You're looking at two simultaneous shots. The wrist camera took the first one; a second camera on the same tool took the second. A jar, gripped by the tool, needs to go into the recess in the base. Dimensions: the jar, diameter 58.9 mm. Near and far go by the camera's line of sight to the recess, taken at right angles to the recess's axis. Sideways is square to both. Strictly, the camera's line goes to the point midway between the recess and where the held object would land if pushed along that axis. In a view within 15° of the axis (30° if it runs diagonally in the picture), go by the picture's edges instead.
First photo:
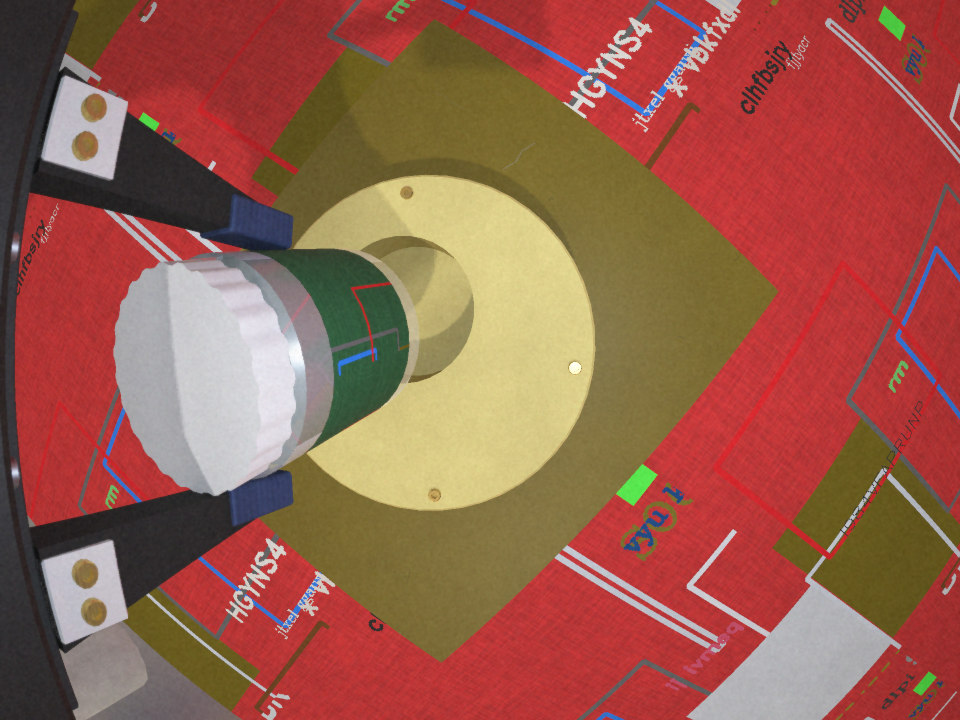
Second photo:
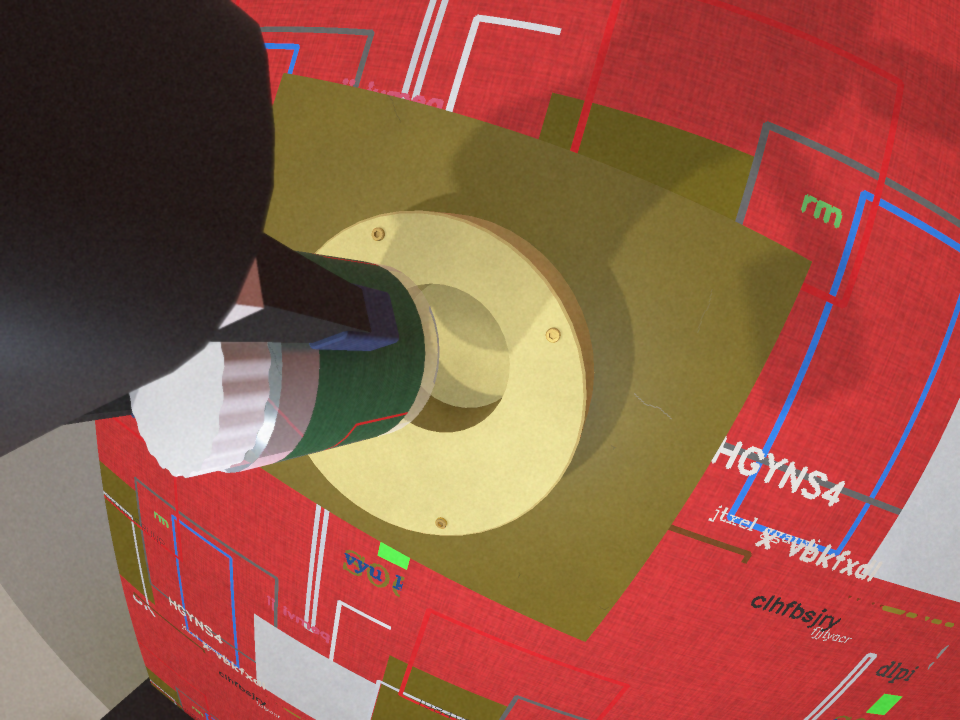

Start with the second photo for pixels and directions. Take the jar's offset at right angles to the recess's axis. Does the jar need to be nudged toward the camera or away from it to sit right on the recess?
Toward it
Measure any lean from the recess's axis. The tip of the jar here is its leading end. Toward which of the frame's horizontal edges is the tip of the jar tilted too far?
Toward the bottom edge
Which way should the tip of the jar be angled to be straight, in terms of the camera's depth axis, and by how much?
Away from the camera, 5°
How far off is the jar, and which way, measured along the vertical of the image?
14.4 mm toward the top
